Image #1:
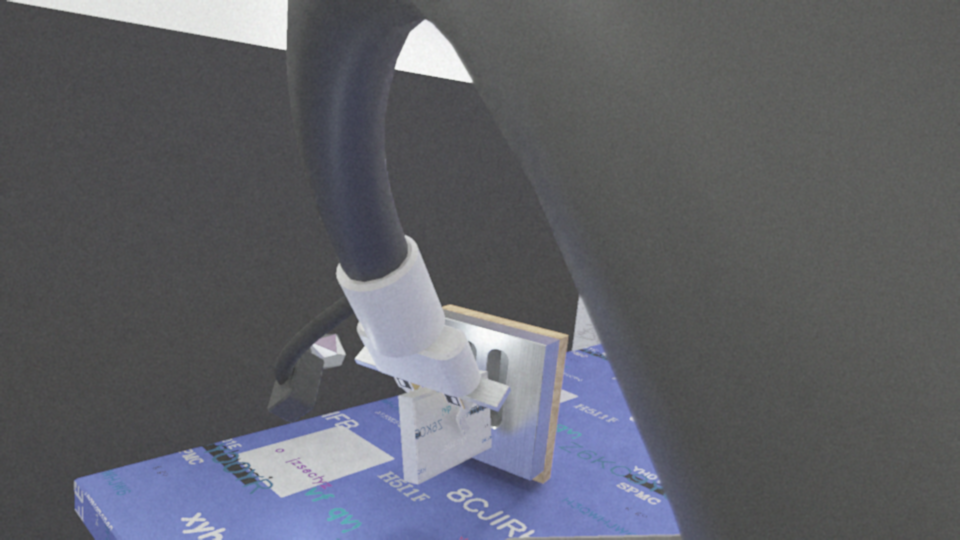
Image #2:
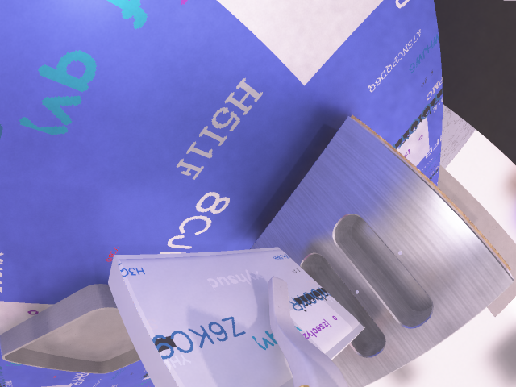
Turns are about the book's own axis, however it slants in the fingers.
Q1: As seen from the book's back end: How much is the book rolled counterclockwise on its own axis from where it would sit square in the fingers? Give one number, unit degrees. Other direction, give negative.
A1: 11
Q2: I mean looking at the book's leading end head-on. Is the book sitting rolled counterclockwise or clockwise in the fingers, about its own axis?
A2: Clockwise
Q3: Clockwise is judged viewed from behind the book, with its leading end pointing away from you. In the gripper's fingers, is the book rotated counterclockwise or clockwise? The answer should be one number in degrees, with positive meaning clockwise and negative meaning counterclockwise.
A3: -11
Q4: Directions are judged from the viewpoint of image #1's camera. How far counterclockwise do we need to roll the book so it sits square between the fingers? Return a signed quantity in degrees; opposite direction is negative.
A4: -11
